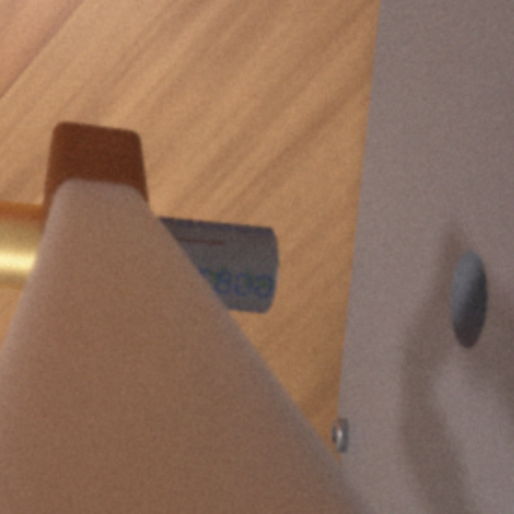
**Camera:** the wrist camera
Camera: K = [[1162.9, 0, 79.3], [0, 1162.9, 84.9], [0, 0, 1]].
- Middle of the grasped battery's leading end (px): (270,270)
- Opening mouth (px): (468,298)
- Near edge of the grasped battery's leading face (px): (279,271)
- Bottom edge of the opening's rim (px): (465,348)
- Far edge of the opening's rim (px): (450,297)
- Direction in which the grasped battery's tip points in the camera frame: [0.99, 0.10, 0.04]
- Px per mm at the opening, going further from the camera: 3.2
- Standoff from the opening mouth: 24.2 mm
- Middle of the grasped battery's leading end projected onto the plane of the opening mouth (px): (464,289)
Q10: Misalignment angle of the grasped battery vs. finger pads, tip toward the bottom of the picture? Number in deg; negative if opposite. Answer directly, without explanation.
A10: -2
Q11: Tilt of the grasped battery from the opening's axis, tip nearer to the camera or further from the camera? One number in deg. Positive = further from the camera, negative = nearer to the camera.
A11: 0
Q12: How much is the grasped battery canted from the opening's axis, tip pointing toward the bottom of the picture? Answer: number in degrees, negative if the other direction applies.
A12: 0
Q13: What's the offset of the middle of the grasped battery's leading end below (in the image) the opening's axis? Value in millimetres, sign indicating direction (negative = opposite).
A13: -1.1
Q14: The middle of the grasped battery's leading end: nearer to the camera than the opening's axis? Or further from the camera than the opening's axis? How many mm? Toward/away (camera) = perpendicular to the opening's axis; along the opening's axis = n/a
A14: Further, 1.3 mm
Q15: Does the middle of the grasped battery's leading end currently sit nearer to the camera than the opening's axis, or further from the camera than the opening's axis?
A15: Further
